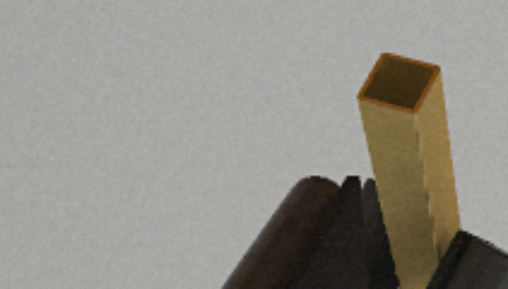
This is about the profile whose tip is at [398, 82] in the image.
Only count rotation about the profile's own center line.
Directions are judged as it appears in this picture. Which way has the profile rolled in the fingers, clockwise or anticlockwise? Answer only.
Anticlockwise

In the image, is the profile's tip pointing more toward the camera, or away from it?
Toward

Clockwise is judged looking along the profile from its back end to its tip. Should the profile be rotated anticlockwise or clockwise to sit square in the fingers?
Anticlockwise
